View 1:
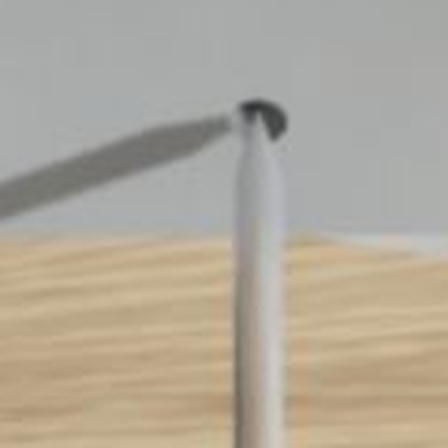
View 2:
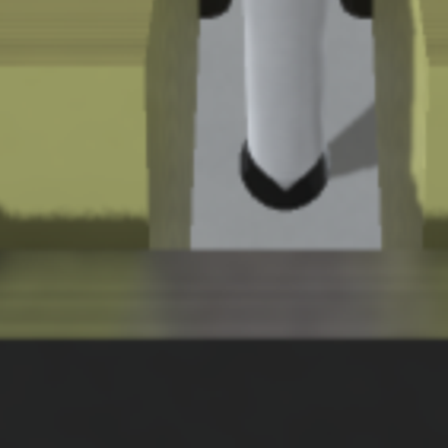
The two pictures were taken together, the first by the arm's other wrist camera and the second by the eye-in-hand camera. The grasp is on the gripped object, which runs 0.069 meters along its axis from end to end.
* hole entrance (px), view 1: x=258, y=122
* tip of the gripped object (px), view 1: x=257, y=114
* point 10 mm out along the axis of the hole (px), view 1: x=254, y=209
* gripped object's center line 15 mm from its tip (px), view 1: x=257, y=275
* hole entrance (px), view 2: x=285, y=163
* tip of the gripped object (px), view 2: x=285, y=184
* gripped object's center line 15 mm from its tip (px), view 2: x=285, y=76
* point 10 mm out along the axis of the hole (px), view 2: x=290, y=144
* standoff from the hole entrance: 0.2 mm
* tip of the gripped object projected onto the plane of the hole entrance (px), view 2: x=285, y=184
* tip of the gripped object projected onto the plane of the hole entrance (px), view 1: x=257, y=112
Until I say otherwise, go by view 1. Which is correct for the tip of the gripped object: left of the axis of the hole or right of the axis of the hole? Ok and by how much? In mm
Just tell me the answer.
0.1 mm left
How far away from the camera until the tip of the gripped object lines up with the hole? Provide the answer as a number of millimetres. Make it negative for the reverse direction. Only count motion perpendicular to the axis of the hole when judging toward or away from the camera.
1.2
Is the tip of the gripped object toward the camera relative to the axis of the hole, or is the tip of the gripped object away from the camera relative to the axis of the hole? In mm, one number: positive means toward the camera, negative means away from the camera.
1.2
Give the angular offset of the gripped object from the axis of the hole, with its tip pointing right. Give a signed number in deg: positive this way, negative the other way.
-2
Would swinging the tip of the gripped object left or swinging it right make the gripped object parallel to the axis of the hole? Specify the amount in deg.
2 degrees right
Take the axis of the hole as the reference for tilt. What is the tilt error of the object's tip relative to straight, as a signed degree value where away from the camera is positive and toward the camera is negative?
-17°
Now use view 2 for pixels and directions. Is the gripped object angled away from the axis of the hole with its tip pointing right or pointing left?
right
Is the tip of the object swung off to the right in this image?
Yes.
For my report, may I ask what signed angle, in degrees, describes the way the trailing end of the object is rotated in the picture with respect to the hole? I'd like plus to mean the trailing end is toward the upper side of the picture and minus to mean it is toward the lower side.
+17°
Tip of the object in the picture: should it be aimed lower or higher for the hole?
higher
